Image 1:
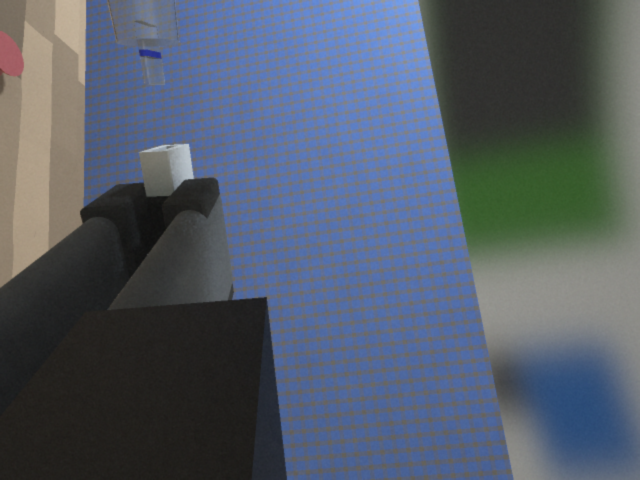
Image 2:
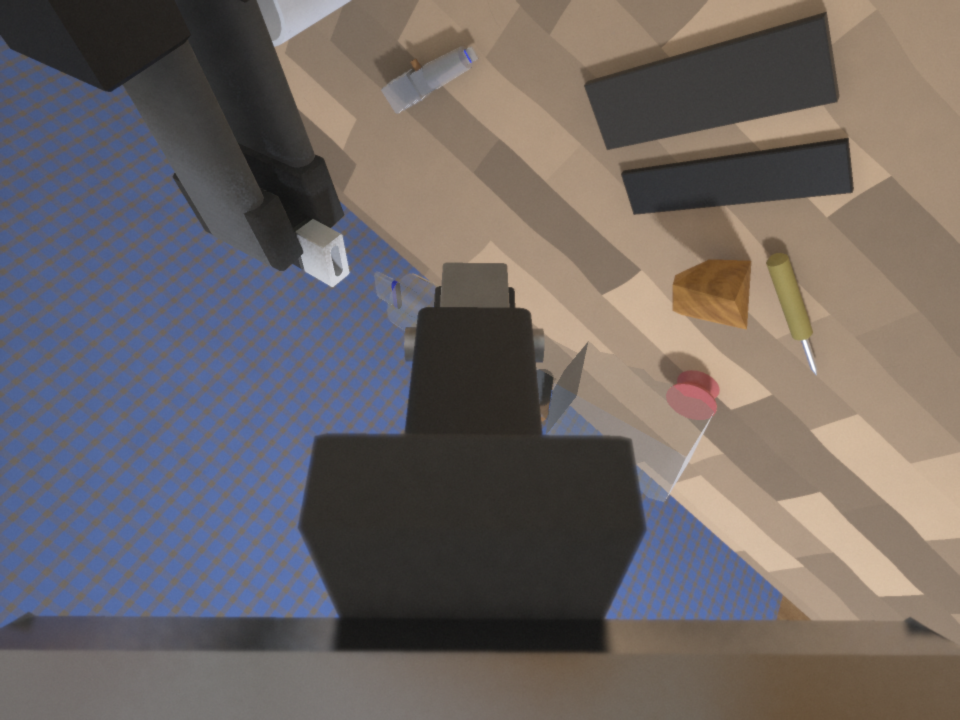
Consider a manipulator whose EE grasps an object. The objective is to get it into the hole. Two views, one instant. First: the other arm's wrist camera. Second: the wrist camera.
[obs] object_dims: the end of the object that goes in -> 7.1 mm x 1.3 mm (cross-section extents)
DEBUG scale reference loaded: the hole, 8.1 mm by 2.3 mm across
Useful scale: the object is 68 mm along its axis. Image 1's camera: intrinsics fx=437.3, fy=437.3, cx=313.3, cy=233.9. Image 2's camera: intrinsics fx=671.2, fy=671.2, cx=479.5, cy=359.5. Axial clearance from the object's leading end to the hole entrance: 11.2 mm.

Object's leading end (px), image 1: x=155, y=84
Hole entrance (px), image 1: x=165, y=147
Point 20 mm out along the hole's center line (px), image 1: x=146, y=31
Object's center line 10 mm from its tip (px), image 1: x=145, y=23
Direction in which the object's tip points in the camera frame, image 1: [0.06, 0.95, 0.30]
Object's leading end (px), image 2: x=377, y=284
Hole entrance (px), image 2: x=336, y=261
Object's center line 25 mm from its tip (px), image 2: x=478, y=340
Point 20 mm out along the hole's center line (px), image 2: x=411, y=303
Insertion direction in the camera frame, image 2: [-0.81, -0.46, 0.36]
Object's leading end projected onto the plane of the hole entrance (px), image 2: x=336, y=261
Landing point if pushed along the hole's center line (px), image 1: x=165, y=147

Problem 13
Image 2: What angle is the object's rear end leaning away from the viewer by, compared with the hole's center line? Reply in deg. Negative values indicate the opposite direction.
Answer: 0

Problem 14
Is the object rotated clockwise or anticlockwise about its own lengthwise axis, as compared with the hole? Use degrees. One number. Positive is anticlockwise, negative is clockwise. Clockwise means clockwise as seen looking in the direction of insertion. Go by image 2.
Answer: 0
